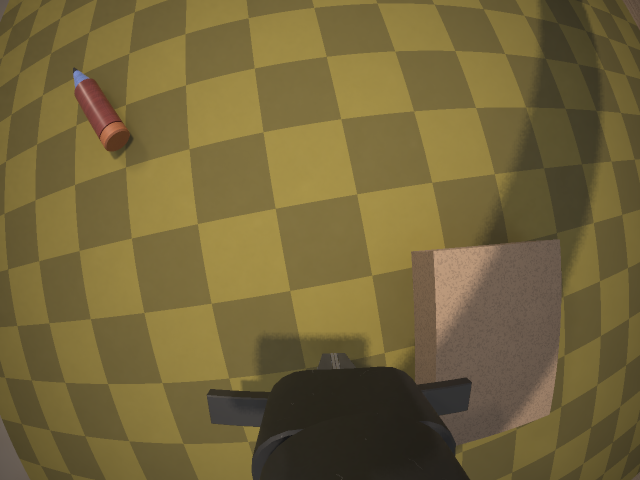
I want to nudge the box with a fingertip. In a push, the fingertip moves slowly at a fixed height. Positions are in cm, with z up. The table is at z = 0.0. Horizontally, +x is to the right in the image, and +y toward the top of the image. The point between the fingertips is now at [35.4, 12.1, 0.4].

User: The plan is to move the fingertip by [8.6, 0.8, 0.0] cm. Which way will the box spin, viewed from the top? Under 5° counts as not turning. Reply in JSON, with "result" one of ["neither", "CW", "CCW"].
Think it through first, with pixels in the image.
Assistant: The push goes from [333, 356] to [483, 332].
In the image, it goes mostly right.
The center of mass is at [489, 340]. Projected to the push's height, it's at [479, 335].
The push's line passes through the center of mass.
Pushing right, through the center of mass, slides it with almost no turn.
Answer: {"result": "neither"}
